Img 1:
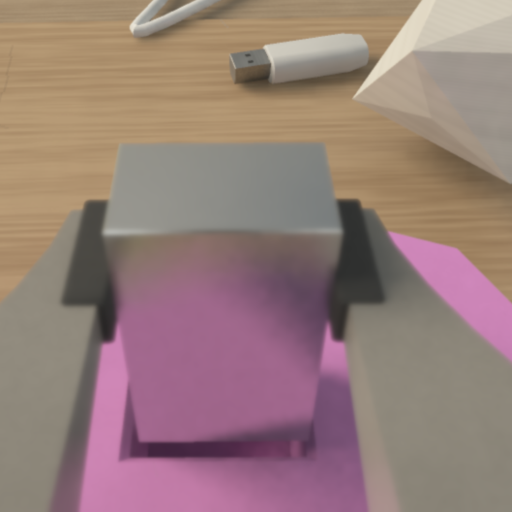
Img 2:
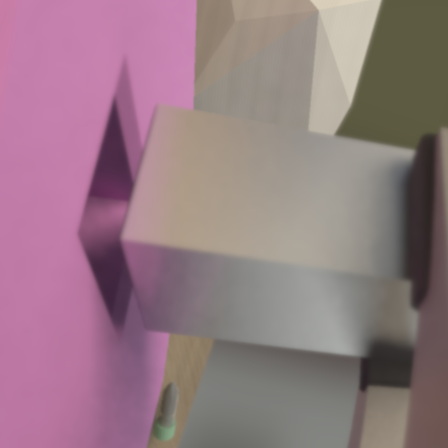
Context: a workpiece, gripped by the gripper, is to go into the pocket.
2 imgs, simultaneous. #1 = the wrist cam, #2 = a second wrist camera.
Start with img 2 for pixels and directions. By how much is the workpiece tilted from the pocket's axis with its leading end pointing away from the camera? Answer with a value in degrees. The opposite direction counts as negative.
+1

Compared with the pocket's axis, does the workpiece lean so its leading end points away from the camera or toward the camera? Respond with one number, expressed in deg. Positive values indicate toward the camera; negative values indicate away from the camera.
-1

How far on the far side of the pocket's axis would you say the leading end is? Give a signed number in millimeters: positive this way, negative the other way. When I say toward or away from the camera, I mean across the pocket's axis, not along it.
+0.4

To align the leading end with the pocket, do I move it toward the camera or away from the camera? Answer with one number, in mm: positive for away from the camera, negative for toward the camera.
-0.4
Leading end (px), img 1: x=223, y=395
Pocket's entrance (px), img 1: x=218, y=402
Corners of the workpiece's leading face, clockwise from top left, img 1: x=147, y=354, x=299, y=353, x=308, y=441, x=139, y=442
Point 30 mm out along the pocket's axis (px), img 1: x=216, y=272
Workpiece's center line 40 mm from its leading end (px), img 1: x=222, y=207
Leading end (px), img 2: x=149, y=226
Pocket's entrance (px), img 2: x=122, y=213
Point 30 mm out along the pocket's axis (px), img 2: x=381, y=245
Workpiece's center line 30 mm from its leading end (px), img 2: x=402, y=264
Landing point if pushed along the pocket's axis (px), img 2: x=122, y=223
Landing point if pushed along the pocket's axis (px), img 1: x=223, y=406
